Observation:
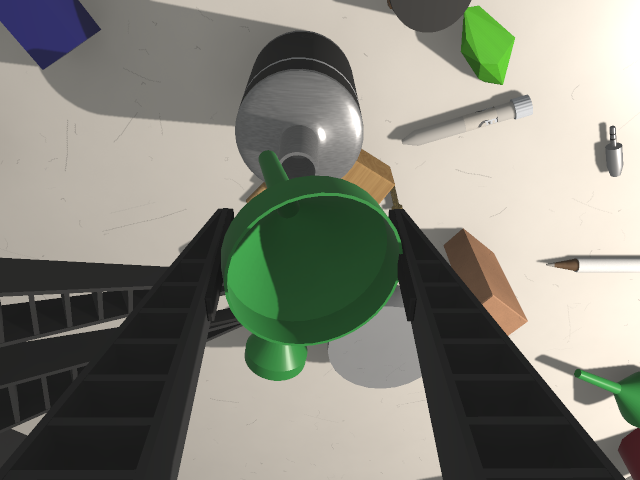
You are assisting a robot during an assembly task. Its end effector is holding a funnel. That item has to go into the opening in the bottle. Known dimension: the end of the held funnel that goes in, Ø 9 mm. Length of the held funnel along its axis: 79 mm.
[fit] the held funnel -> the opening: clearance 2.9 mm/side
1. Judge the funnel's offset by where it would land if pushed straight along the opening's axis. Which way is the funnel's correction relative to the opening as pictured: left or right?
Right
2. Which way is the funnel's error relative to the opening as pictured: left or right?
Left
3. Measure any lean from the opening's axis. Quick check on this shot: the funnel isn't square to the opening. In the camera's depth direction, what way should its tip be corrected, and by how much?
Toward the camera, 4°
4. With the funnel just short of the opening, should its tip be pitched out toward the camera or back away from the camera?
Out toward the camera
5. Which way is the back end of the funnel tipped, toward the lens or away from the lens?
Toward the lens
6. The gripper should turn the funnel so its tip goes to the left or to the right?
So the tip goes to the right.
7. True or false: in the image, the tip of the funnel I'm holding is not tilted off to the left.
False
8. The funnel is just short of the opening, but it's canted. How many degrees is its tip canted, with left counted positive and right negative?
+13°
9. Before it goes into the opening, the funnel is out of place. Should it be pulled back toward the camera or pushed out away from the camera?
Pushed out
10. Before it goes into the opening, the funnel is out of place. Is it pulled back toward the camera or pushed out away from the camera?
Pulled back
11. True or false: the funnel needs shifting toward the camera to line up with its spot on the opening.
False
